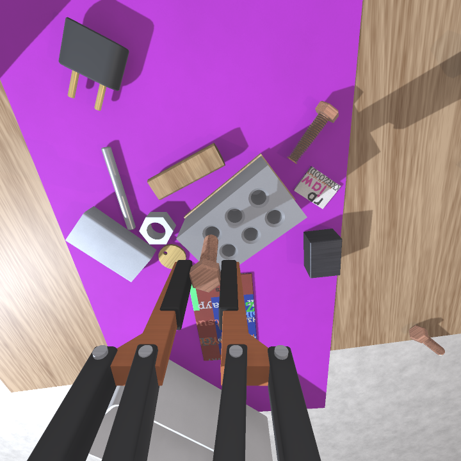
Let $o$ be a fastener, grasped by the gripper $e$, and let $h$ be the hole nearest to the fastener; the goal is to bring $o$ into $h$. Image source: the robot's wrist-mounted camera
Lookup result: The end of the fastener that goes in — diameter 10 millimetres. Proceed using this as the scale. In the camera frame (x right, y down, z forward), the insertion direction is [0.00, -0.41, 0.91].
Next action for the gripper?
It's lined up and straight, so push it straight in.
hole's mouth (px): (212, 234)
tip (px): (211, 240)
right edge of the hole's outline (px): (219, 235)
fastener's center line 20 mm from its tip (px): (209, 255)
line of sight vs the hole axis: 25°
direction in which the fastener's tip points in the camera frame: [0.00, -0.41, 0.91]
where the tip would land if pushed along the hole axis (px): (212, 233)
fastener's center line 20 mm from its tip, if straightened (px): (208, 255)
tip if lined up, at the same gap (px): (211, 241)
